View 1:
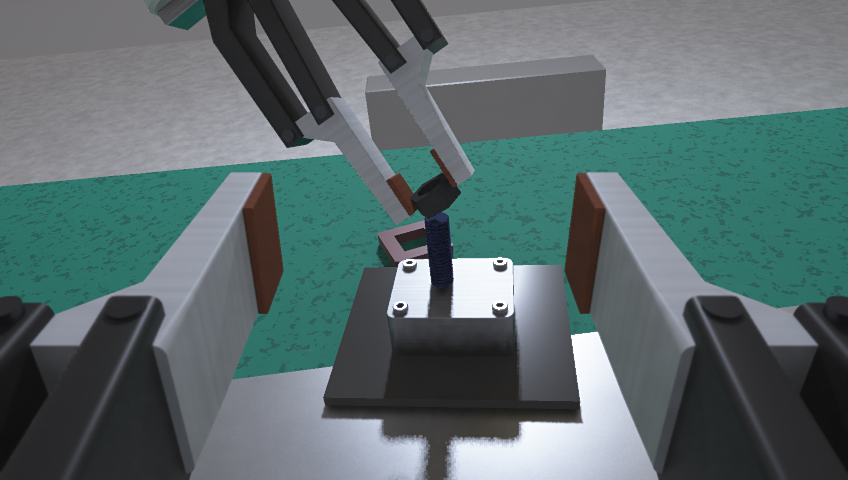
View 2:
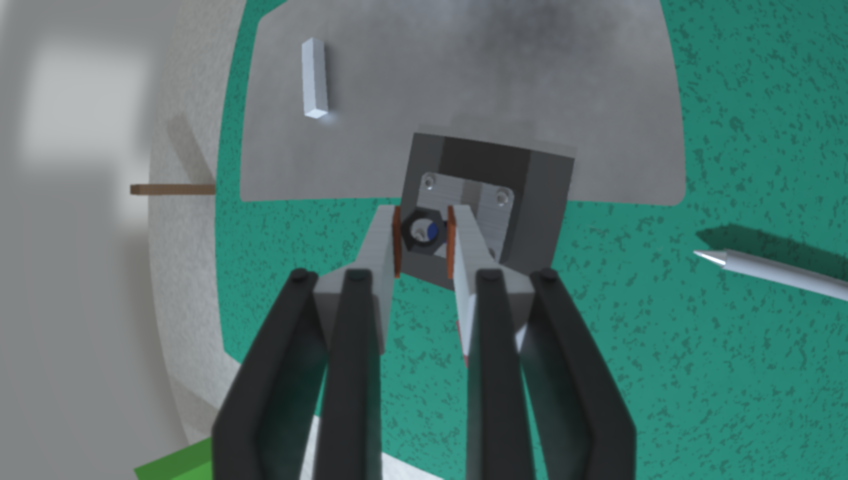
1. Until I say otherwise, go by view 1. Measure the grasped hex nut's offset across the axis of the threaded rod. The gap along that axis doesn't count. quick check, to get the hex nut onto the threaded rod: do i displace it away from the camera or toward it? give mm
away from the camera, 2.1 mm

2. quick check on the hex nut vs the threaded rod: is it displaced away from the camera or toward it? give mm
toward the camera, 2.1 mm

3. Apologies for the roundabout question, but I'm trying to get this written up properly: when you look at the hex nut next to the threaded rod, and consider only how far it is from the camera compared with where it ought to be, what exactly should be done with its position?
Move it farther from the camera

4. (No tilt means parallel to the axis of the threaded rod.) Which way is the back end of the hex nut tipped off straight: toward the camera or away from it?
The back end is tipped away from the camera.

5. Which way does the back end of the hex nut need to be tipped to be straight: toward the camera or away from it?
The back end needs to be tipped toward the camera.

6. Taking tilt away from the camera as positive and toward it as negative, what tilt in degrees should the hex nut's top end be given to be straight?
-9°

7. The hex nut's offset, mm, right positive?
2.4 mm

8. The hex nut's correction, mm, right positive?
-2.4 mm

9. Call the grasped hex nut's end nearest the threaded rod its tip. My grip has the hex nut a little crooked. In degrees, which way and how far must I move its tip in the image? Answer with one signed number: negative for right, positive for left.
29°

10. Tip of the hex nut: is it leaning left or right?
Right.

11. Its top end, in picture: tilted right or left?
left
